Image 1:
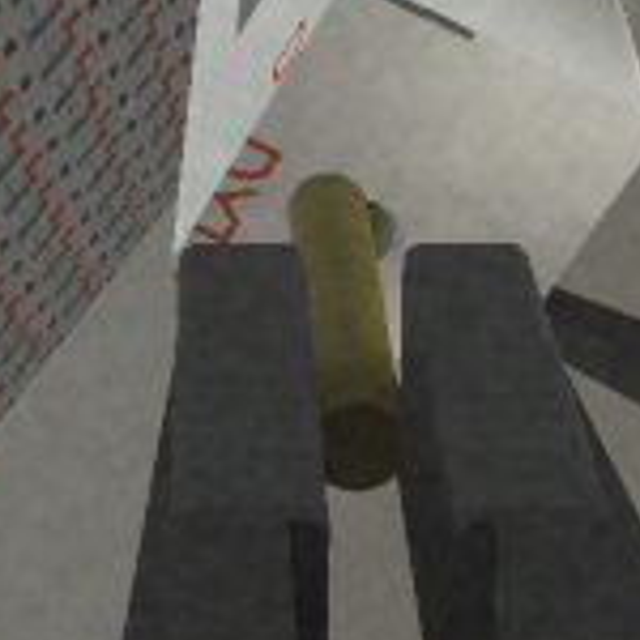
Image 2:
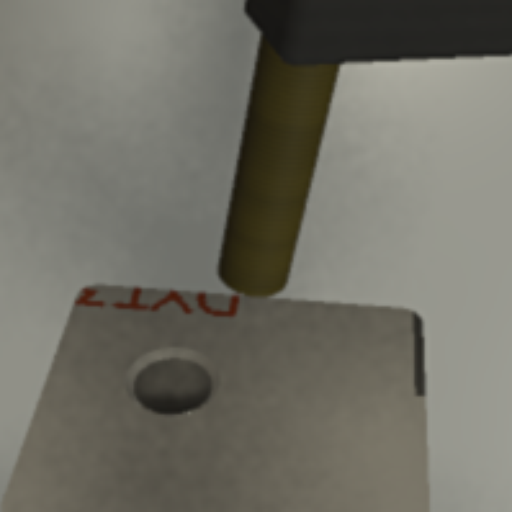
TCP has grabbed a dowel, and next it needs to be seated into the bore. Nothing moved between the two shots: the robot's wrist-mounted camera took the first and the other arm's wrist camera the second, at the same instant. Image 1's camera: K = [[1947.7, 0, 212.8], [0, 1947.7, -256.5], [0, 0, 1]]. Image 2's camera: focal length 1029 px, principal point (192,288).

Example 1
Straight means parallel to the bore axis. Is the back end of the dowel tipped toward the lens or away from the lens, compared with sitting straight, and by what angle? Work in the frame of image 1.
Toward the lens, 8°

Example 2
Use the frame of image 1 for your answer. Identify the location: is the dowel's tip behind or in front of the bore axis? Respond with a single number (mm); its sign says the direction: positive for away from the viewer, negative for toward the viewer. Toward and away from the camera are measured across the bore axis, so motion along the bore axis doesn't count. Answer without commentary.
-9

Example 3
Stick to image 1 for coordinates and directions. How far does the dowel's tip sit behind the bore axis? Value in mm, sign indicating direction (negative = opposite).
-9

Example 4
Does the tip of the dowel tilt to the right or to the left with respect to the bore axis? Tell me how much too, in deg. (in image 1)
left, 3°
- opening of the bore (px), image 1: (353,238)
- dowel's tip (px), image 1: (327,209)
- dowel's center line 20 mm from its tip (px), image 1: (343,334)
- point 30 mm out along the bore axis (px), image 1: (360,478)
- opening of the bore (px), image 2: (172,380)
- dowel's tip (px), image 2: (252,273)
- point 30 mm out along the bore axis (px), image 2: (158,100)
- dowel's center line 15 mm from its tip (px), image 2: (282,136)
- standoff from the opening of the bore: 9 mm
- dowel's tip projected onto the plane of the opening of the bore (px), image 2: (251,341)
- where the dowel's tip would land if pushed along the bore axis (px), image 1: (327,152)

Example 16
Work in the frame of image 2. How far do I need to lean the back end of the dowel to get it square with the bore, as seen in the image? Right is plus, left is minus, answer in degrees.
-9°

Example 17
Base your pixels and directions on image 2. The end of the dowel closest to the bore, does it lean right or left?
It leans left.
